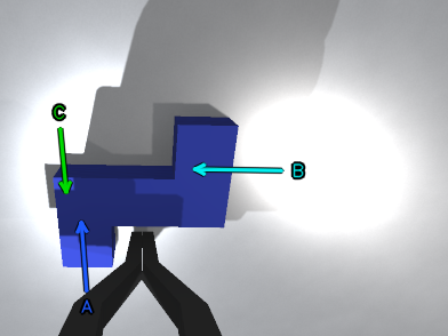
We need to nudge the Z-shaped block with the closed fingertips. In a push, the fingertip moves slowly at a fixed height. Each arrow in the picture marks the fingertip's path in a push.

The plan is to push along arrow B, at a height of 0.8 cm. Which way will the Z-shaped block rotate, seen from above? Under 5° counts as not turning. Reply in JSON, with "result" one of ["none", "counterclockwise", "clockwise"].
{"result": "counterclockwise"}
